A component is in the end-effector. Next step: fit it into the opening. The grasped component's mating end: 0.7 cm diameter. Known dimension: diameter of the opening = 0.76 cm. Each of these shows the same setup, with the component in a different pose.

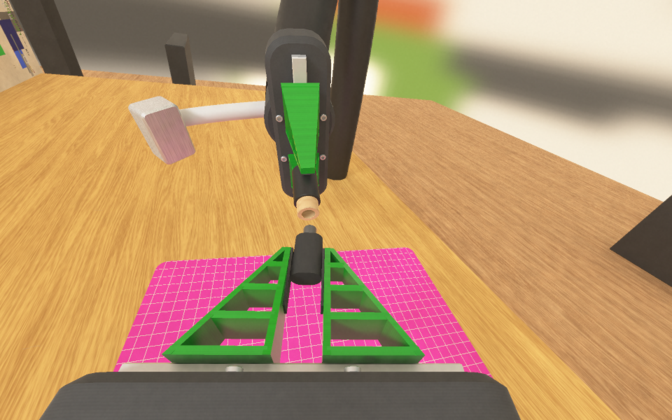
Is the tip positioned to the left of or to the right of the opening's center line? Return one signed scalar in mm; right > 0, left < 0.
0.0

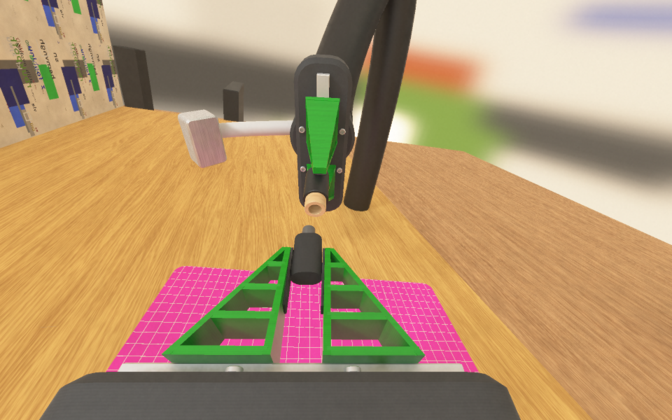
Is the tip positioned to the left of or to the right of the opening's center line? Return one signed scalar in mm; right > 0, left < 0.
-2.6

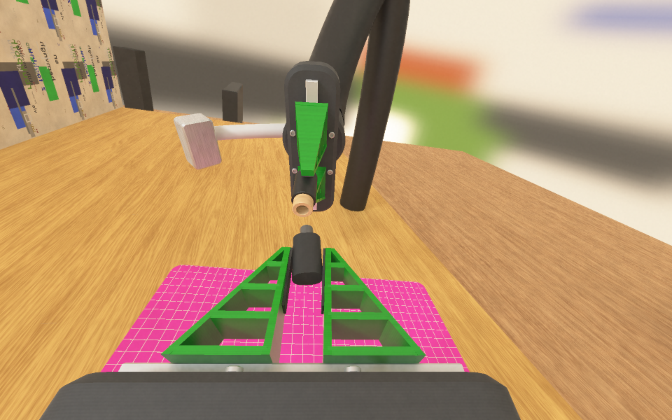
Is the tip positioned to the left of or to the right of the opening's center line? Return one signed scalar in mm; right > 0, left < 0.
3.5

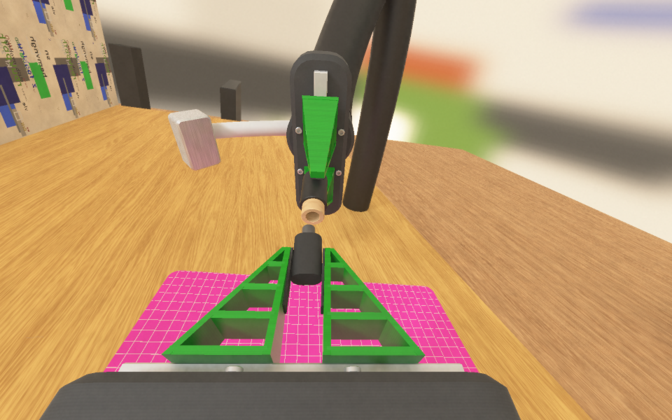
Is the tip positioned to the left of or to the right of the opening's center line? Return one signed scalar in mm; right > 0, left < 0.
-1.7
